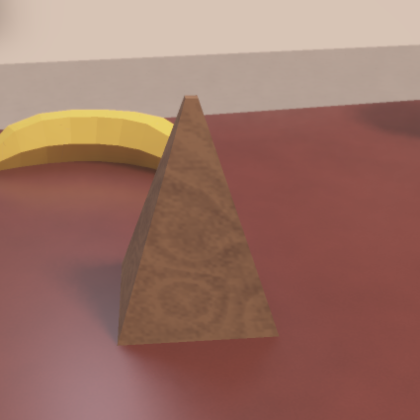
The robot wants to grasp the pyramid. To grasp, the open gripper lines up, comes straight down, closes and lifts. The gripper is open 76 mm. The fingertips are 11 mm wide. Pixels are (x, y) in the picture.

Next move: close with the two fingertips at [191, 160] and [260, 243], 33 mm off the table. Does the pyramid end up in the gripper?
Yes.
